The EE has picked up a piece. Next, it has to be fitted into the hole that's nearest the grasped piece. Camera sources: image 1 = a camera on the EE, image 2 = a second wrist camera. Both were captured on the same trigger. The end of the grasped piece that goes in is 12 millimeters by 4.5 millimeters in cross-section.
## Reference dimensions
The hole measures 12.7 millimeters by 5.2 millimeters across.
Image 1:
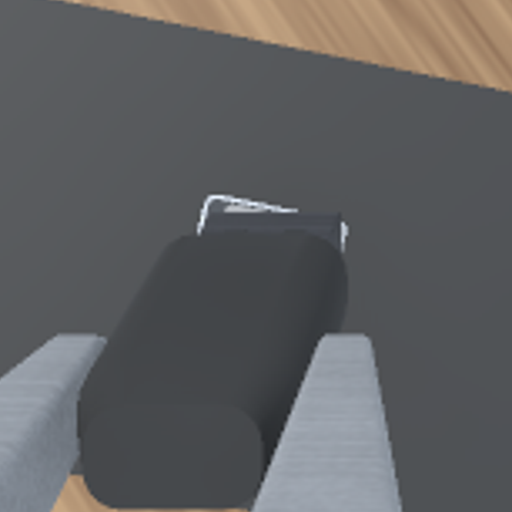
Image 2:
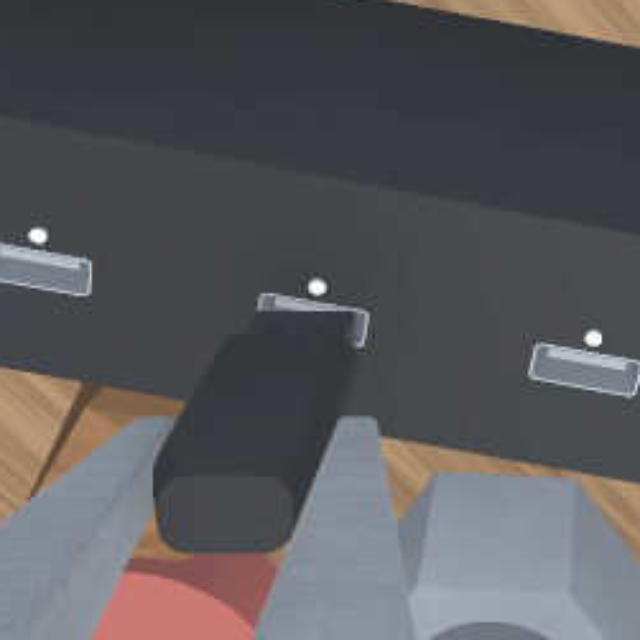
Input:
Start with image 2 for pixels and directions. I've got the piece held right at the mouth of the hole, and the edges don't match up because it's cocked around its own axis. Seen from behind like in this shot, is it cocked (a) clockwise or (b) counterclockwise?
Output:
b

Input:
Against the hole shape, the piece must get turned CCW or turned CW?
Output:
CW

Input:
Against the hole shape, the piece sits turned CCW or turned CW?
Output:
CCW

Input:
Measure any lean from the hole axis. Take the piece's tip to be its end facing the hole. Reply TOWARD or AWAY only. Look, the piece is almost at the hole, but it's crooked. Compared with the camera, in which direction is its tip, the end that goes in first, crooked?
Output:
AWAY
